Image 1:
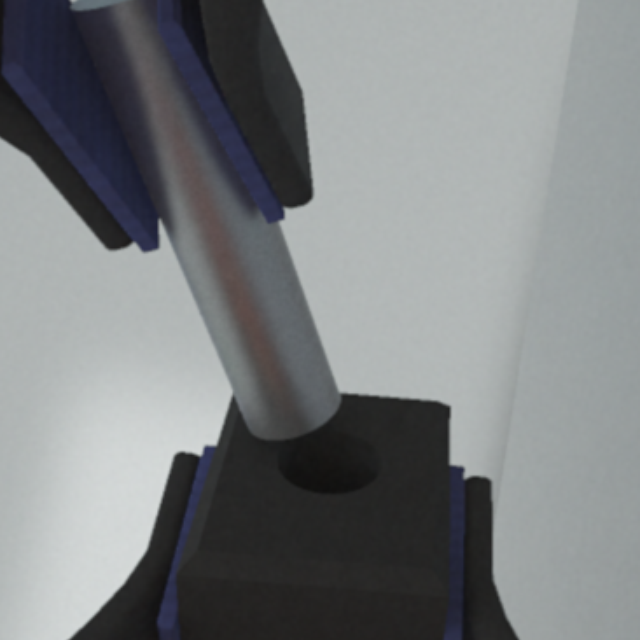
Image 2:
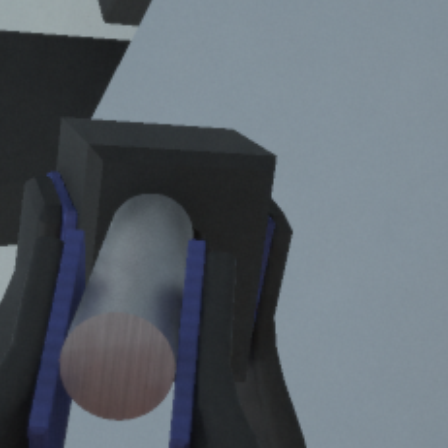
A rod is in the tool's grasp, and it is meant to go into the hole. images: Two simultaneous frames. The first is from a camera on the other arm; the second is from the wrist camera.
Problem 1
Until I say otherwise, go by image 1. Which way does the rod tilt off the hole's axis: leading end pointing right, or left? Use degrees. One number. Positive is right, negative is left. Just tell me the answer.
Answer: +18.7
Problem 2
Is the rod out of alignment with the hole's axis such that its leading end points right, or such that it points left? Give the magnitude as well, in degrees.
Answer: Right, 18.7 deg
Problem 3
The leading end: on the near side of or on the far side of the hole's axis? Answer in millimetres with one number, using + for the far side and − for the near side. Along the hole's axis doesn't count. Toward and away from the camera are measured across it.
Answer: +6.4
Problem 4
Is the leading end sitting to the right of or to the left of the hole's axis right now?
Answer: Left
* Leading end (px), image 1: (293, 409)
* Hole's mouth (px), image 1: (329, 461)
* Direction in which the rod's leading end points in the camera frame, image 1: [0.25, 0.78, 0.57]
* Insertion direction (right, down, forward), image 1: [-0.08, 0.81, 0.58]
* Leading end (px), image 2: (151, 233)
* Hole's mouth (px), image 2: (174, 265)
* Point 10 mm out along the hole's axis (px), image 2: (192, 285)
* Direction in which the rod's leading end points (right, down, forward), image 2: [0.02, -0.26, 0.97]
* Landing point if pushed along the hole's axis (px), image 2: (145, 227)
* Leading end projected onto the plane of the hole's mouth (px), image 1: (293, 430)
